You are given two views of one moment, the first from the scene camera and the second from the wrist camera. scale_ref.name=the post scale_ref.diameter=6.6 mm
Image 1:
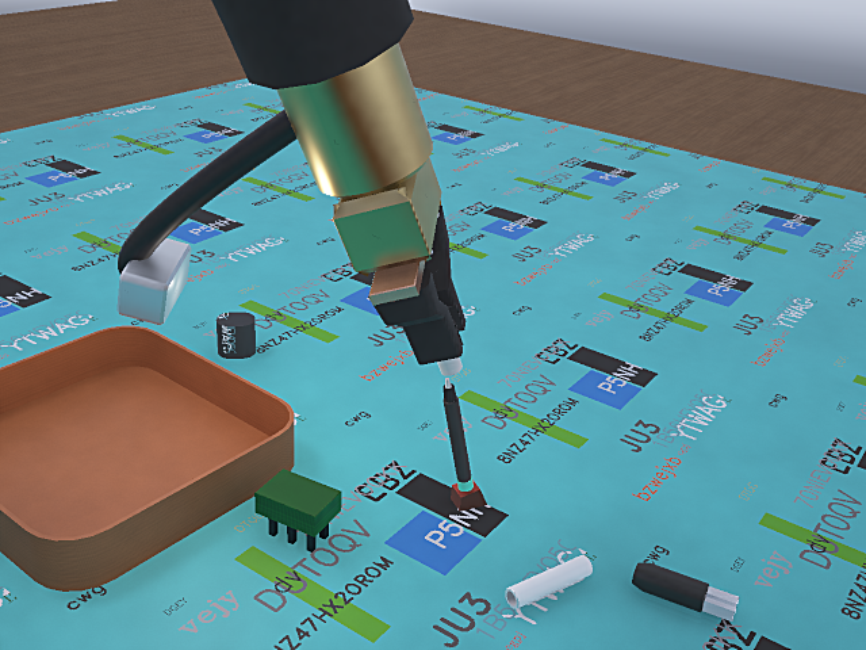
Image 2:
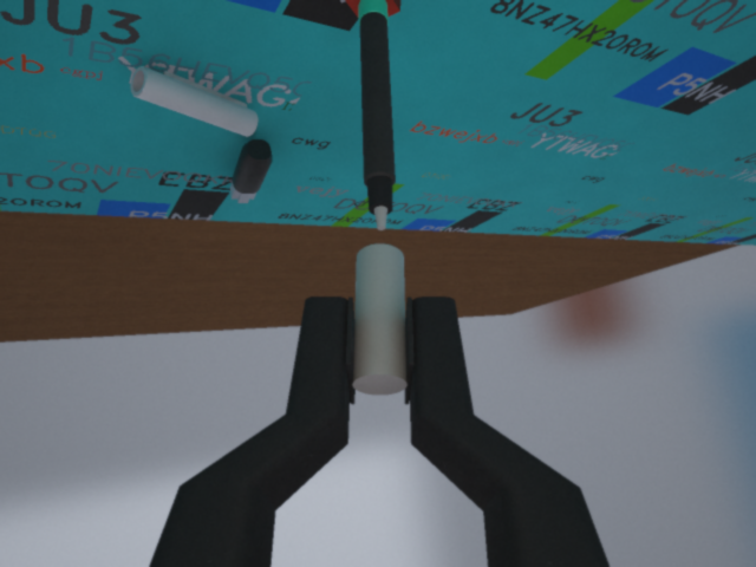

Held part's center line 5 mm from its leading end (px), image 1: (448, 361)
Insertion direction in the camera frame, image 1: [0.15, 0.83, 0.54]
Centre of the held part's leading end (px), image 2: (380, 257)
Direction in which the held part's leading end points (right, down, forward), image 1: [0.30, 0.79, 0.53]
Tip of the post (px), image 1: (447, 378)
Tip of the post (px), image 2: (381, 228)
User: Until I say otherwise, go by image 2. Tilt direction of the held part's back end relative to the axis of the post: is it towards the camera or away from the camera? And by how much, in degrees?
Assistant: Towards, 9.1°
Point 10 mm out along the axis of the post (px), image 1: (444, 363)
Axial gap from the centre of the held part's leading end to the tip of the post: 6 mm
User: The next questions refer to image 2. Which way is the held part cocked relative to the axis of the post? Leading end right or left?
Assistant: Right
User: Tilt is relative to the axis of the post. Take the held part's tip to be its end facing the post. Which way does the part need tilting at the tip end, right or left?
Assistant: Left
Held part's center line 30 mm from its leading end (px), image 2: (379, 369)
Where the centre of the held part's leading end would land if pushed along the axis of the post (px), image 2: (379, 234)
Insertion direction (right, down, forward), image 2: [-0.03, -0.92, 0.40]
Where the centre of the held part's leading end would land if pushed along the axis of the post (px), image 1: (453, 378)
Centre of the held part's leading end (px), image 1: (451, 369)
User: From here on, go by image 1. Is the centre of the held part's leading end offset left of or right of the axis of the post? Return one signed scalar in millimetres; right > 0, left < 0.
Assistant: 3
